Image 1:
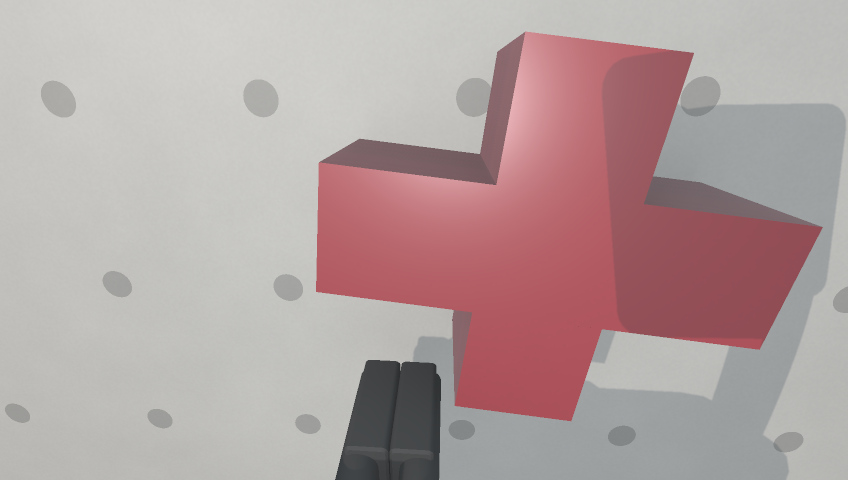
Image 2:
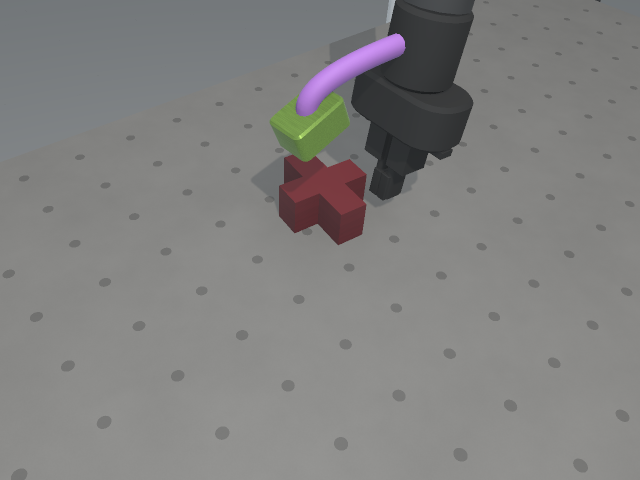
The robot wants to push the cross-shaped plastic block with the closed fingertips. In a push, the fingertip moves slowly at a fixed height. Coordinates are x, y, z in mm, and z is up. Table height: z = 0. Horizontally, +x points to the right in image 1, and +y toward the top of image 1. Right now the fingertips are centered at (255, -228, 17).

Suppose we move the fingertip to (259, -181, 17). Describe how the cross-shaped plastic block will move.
It slides, and turns clockwise by about 25° (seen from above).
